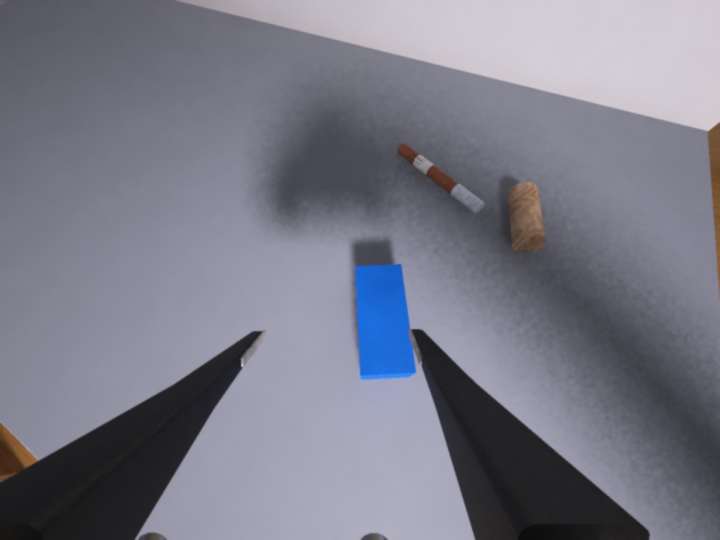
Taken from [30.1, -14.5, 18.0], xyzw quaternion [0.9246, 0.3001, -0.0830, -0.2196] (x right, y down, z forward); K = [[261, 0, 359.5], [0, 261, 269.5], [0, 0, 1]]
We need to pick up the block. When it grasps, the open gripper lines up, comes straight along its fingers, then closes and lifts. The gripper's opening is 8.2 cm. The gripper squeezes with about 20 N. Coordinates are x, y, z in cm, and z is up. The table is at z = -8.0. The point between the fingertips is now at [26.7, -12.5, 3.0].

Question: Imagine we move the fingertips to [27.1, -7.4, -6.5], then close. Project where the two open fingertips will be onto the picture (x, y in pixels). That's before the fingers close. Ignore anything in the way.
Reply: [341, 317] and [426, 316]

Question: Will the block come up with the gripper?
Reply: Yes.
